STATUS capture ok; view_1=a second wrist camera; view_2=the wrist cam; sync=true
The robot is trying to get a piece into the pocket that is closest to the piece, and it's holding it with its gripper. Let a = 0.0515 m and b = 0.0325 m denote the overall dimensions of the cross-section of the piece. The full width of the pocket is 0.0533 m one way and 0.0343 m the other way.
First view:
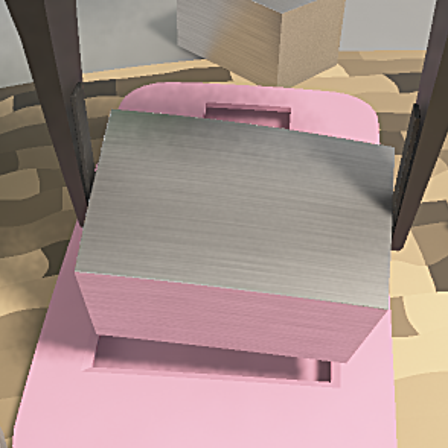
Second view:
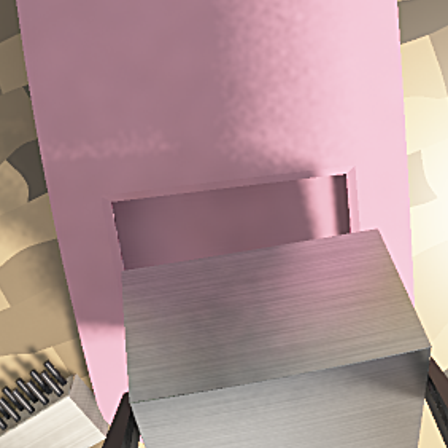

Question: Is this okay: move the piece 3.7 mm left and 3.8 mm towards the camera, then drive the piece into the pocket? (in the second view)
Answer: Not yet. Swing the piece's rear end 7° left and 19° towards the camera, pivoting on its leading end. Then make that move, and push it straight in.

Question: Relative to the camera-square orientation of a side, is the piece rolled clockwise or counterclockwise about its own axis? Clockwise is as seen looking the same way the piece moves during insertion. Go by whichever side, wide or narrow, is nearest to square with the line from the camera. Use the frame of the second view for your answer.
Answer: Clockwise

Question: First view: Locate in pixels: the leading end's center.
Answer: [230, 275]

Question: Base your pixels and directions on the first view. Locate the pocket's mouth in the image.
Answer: [217, 311]

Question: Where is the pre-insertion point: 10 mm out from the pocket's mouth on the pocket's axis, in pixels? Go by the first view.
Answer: [216, 282]

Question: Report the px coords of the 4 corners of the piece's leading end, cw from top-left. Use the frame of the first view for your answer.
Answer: [122, 195], [355, 224], [346, 363], [96, 334]

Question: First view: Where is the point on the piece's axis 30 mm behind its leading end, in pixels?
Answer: [242, 207]

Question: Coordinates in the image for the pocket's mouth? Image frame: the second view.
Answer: [237, 260]

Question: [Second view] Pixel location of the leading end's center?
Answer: [257, 307]

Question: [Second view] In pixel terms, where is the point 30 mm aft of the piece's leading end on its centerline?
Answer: [286, 421]

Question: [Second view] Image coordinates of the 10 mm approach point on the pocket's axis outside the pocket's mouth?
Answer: [238, 278]

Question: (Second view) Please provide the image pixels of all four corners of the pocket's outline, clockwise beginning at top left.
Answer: [110, 203], [346, 174], [357, 312], [137, 338]

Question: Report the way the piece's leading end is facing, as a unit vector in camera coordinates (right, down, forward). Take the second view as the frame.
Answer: [-0.24, -0.58, 0.78]

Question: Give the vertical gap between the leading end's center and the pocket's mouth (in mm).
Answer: 17.1 mm

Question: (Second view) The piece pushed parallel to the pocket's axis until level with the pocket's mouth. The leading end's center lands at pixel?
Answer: [254, 274]

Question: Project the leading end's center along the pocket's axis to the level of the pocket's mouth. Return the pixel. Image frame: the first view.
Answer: [230, 326]

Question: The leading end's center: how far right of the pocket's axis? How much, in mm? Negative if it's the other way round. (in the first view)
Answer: 3.0

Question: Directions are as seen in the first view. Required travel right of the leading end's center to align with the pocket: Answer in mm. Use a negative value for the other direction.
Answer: -3.0
